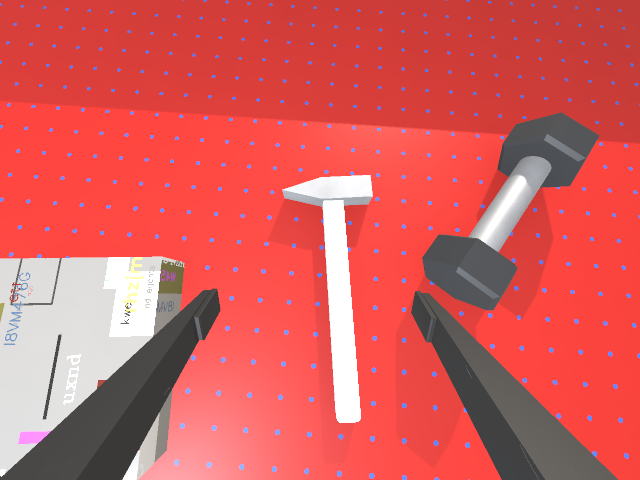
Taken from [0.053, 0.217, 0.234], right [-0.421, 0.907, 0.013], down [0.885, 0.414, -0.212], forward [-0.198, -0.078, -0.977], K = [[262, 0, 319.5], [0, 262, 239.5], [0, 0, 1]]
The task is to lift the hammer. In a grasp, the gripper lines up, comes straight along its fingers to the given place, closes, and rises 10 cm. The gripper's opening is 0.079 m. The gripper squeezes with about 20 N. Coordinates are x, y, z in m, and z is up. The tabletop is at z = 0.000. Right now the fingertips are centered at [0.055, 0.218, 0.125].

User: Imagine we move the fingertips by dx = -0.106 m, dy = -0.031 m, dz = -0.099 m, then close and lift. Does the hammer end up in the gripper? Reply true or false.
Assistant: false

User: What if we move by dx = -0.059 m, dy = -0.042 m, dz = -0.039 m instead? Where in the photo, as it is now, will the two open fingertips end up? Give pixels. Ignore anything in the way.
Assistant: [230, 178] and [359, 180]

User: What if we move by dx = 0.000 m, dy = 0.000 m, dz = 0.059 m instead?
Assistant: [107, 302] and [521, 307]

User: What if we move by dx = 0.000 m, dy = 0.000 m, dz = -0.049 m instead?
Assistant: [249, 298] and [382, 300]

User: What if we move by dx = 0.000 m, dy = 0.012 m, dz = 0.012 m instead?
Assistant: [237, 314] and [457, 317]

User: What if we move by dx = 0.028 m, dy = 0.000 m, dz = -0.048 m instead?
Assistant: [225, 344] and [365, 346]

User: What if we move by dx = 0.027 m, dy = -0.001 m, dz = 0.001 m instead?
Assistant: [181, 363] and [385, 365]
